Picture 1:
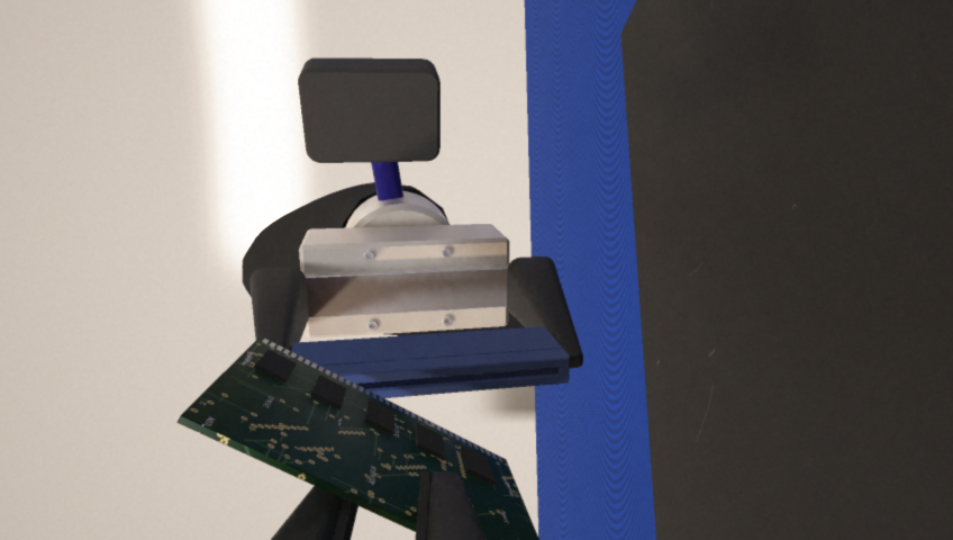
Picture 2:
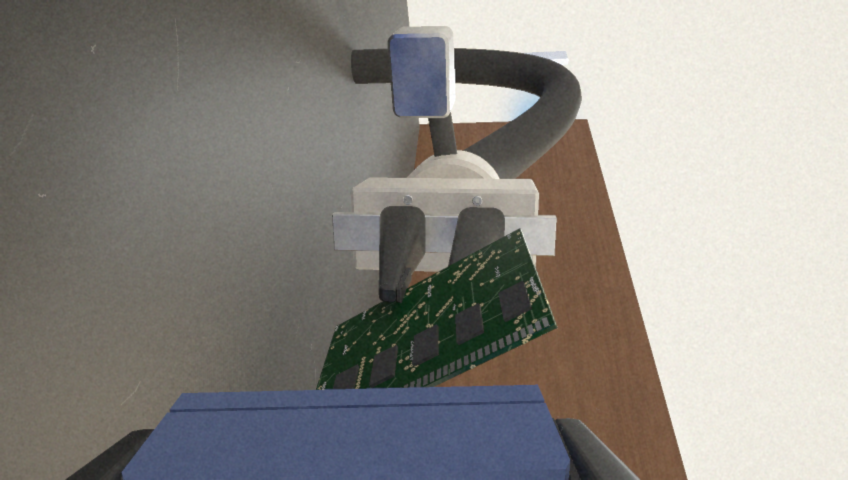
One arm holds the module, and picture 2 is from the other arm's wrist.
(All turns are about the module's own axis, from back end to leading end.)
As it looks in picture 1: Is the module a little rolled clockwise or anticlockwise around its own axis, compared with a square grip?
clockwise

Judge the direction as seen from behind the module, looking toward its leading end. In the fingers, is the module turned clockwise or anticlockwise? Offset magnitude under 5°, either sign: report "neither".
clockwise

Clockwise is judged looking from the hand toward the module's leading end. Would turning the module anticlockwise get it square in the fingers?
yes

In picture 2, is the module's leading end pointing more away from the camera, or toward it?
toward

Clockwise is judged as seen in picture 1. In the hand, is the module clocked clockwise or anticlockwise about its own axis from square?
clockwise
